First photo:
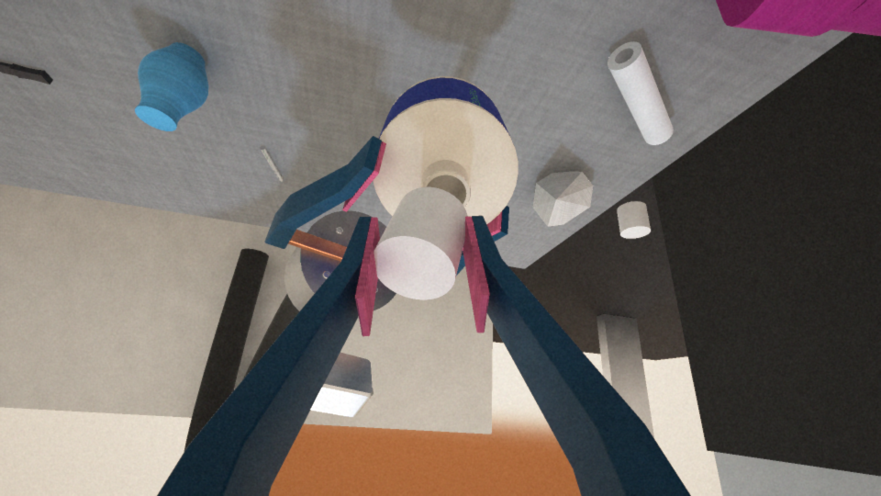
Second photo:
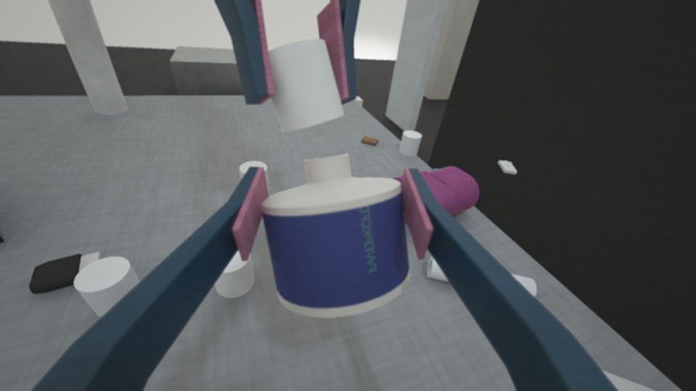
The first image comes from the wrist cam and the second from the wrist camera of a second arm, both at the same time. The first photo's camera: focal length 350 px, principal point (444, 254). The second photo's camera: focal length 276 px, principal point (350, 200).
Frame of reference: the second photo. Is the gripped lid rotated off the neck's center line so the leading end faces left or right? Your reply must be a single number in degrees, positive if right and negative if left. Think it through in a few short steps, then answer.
Leading end at (313, 123)
20 mm back along its center line: (298, 75)
If it were straight, that would be at (306, 75)
The difference has a component of 7.2 px left
At about 2.43 px/mm, that's 7.2 / 2.43 = 3.0 mm
Its back end leans asin(3.0 / 20) = 9° that way, so its leading end points right
Answer: 9

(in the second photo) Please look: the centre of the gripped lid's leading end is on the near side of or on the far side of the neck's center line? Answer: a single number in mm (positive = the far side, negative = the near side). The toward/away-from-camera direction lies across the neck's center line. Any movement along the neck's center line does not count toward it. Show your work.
The second photo: leading end at (313, 123), neck at (326, 156)
The first photo: leading end at (432, 218), neck at (445, 194)
Let g be the gap along the axis, d the offset away from the second photo's camera, and s the offset to the right in the second photo
s ≈ -3.2 mm
In the second photo it looks 14.6 mm out along the axis: 1.0 g + 0.02 d = 14.6
In the first photo it looks 8.9 mm out along the axis: 0.47 g - 0.75 d + 0.47 s = 8.9
Solving: g = 14.7 mm, d = -4.7 mm
Answer: -4.7

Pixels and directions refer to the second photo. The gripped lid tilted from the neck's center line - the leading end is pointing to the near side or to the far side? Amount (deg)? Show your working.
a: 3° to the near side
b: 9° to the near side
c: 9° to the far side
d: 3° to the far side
If it were straight, the gripped lid would be seen about 96° from end-on
It's seen about 87° from end-on
Its back end leans 96 - 87 = 9° to the near side, so its leading end points to the far side
Answer: c

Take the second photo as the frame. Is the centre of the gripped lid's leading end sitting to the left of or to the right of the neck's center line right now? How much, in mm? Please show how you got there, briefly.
Leading end at (313, 123), neck at (326, 156)
Gap along the axis ≈ 14.7 mm
Pushed straight on, it lands at (319, 157)
Its miss has a component of 7.1 px left
Scale that way ≈ 2.23 px/mm
Offset = 7.1 / 2.23 = 3.2 mm
Answer: 3.2 mm left
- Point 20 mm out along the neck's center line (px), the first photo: (446, 220)
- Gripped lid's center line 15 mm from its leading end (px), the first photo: (423, 243)
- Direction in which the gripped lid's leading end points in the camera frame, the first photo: [0.19, -0.65, 0.74]
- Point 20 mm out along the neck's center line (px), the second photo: (319, 111)
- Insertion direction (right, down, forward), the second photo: [0.13, 0.97, 0.18]
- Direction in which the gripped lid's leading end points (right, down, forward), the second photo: [0.26, 0.90, 0.34]
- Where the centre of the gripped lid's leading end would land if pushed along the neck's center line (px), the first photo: (433, 199)

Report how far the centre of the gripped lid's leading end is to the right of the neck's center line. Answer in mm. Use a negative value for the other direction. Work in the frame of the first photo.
-5.1

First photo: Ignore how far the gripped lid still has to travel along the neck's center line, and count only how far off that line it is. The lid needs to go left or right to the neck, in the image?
Right
